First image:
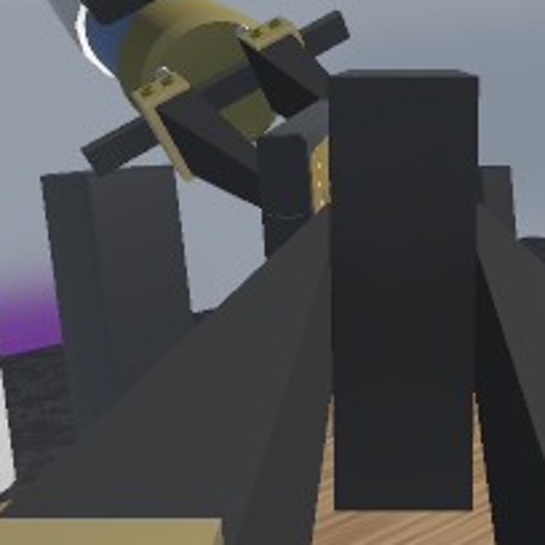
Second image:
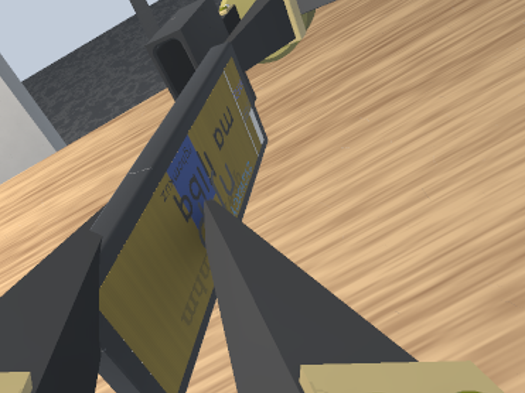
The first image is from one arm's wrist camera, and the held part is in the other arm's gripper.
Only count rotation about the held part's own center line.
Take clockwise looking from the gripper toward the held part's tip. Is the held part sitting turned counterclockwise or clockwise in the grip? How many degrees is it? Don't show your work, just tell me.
counterclockwise, 27 deg
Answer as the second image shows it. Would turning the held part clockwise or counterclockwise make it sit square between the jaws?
clockwise
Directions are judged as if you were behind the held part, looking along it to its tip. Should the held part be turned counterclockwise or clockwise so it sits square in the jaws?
clockwise
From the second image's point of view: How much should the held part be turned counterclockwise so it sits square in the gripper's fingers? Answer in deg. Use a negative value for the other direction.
-27
